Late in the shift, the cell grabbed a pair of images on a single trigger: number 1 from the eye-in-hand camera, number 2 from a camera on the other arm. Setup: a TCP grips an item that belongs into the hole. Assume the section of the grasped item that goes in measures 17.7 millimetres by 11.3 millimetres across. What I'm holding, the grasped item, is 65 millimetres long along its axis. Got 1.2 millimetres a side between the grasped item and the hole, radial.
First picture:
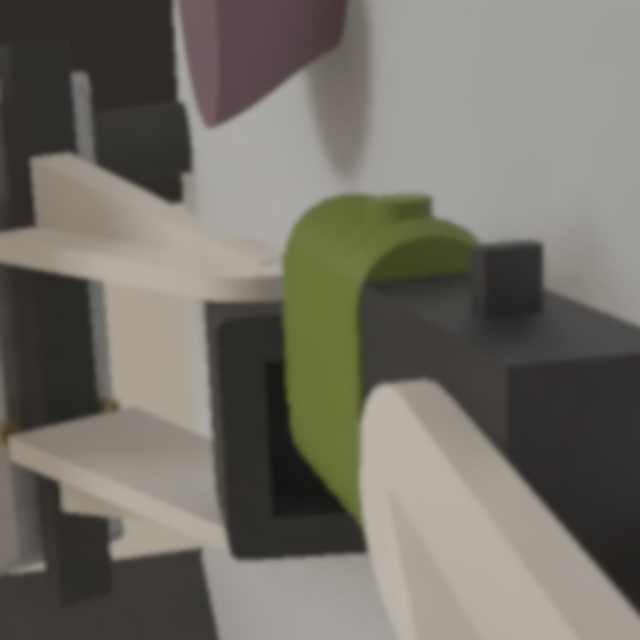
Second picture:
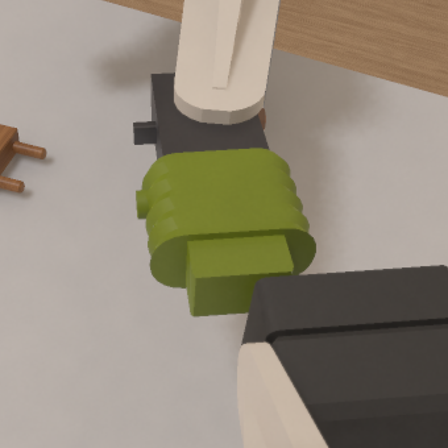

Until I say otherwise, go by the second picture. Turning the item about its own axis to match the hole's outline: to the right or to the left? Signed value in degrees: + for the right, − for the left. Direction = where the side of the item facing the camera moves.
0
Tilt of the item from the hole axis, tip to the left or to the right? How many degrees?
Right, 2 degrees
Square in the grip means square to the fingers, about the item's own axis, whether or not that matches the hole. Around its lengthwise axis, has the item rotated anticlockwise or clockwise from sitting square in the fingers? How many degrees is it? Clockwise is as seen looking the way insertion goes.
Clockwise, 1 degree
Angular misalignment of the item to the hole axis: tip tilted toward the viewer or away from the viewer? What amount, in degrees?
Toward, 6 degrees
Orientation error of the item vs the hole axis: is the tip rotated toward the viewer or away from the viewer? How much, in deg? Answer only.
Toward, 6 degrees
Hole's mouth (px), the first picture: (324, 436)
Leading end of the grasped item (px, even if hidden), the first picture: (330, 321)
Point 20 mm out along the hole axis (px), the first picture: (354, 491)
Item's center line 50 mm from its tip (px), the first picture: (504, 451)
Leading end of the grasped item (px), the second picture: (241, 295)
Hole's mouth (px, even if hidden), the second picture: (335, 314)
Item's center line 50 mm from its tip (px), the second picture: (204, 131)
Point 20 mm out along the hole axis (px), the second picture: (310, 228)
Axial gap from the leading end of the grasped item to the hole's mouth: 6 mm
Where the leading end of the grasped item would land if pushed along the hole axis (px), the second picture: (246, 322)
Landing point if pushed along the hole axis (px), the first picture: (322, 311)
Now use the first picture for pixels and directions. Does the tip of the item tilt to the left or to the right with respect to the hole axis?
Left
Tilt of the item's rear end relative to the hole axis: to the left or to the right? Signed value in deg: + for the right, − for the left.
+6
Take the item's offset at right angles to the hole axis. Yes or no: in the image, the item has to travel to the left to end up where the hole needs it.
No
